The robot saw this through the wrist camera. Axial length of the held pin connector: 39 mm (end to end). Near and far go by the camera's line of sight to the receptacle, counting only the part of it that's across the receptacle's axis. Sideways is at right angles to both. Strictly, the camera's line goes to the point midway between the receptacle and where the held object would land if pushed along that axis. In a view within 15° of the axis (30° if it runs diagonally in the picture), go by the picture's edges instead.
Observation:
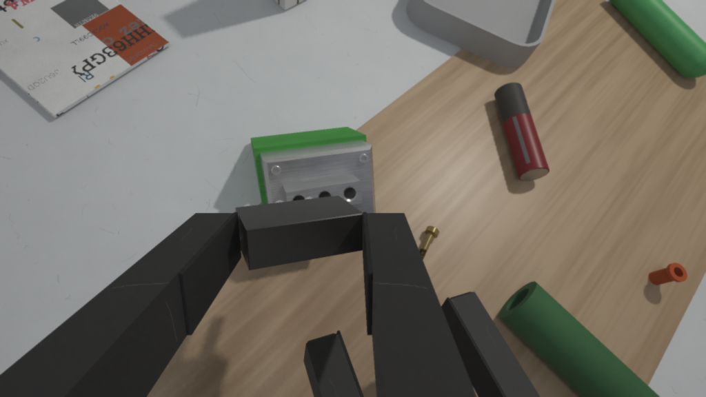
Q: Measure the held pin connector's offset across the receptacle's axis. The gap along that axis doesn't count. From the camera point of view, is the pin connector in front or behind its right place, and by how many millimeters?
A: In front, 14 mm

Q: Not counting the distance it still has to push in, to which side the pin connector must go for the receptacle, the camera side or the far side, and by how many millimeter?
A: To the far side, 14 mm.

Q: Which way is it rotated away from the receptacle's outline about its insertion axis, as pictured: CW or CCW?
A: CW

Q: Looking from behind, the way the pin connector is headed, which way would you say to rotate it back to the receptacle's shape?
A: Counterclockwise.
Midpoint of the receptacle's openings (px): (325, 197)
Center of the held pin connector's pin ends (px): (279, 205)
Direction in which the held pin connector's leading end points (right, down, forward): [-0.39, -0.26, 0.88]
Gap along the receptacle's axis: 20 mm
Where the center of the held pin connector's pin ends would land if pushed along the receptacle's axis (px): (274, 191)
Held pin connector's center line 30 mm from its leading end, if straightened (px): (290, 233)
